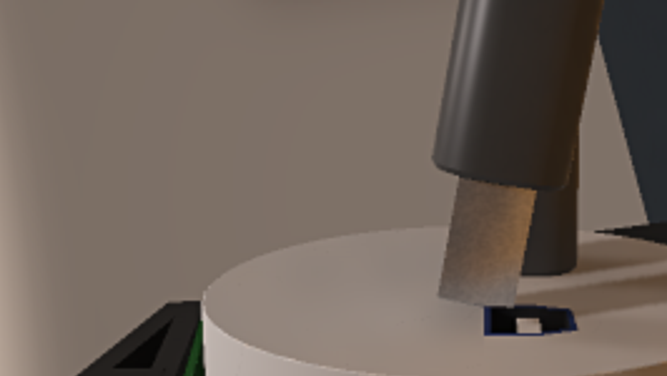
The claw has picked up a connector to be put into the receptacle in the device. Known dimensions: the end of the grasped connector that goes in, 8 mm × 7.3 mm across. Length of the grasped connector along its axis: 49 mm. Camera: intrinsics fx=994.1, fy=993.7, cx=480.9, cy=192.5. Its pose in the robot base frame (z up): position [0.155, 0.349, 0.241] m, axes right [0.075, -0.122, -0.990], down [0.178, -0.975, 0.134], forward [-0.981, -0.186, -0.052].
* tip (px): (476, 294)
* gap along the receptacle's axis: 2.4 mm
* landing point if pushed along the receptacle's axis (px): (476, 318)
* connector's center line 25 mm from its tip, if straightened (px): (475, 35)
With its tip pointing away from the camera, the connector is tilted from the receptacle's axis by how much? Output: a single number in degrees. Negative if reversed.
0
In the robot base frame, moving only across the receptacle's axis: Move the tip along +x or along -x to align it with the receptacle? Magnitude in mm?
+x, 0.9 mm
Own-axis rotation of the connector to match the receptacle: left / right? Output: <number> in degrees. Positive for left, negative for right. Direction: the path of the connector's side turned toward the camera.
-1
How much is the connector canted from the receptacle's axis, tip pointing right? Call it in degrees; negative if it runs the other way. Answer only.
-10
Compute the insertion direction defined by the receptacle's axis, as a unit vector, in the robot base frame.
[0.00, -0.99, 0.12]
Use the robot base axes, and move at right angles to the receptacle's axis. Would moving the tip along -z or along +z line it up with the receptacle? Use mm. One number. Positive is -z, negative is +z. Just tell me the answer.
5.1
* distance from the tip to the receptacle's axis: 5.2 mm
